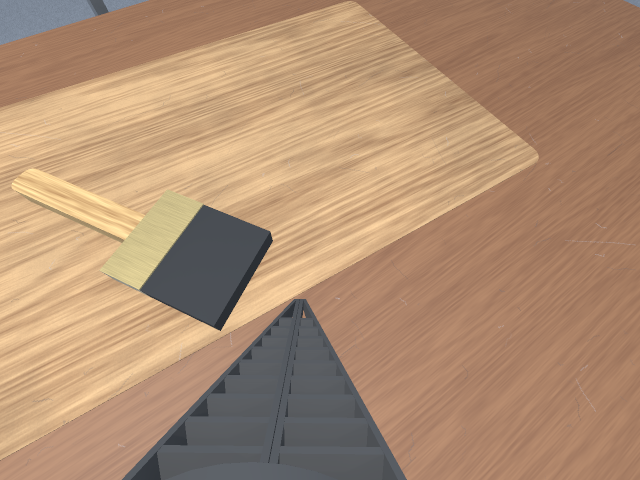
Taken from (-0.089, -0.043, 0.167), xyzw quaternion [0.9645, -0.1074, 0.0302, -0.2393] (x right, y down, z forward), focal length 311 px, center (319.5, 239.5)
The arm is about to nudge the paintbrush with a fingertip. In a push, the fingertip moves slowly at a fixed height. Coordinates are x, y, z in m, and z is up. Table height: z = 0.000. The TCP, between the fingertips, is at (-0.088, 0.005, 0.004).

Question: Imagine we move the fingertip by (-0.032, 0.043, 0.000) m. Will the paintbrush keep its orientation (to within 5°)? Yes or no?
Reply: No
